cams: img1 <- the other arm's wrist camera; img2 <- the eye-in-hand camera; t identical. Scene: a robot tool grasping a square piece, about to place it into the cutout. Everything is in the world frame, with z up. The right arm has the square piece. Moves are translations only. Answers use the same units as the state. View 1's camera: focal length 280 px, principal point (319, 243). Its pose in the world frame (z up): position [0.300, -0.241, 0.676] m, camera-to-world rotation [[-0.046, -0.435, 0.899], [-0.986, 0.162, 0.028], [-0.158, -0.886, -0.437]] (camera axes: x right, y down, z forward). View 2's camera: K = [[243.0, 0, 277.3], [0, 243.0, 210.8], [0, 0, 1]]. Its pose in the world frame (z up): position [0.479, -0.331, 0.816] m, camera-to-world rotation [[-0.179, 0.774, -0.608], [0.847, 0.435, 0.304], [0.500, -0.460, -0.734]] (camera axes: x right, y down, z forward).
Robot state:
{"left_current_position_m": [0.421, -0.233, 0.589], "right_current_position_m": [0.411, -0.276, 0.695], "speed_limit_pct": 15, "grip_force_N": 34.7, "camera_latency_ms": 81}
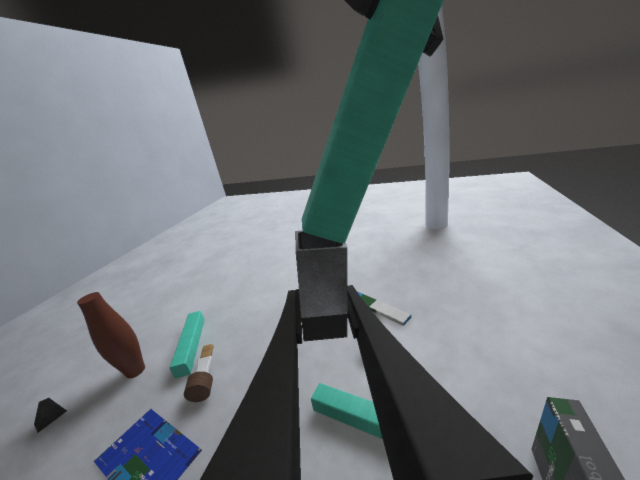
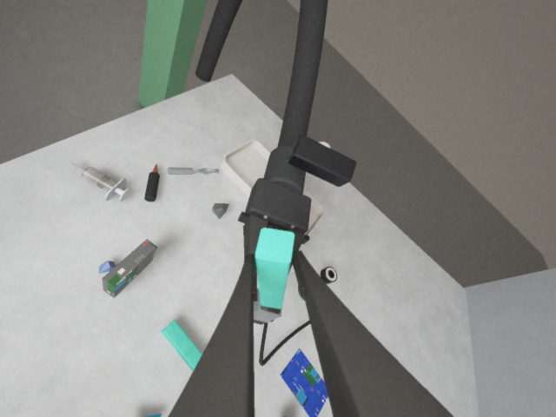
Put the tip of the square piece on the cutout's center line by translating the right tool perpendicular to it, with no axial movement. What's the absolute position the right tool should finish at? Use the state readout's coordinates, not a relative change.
[0.413, -0.275, 0.695]
